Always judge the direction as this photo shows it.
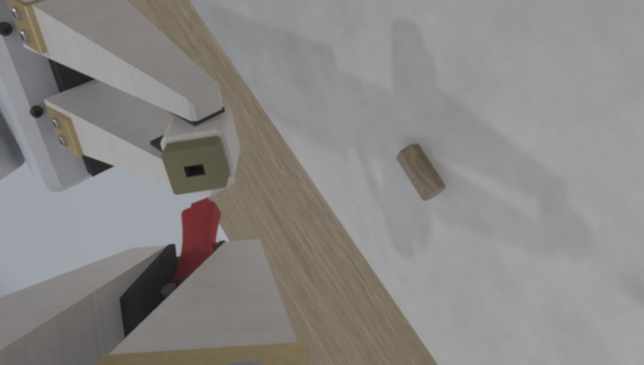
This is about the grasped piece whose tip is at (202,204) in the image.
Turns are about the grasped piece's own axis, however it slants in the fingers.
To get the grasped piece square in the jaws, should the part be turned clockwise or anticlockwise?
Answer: clockwise
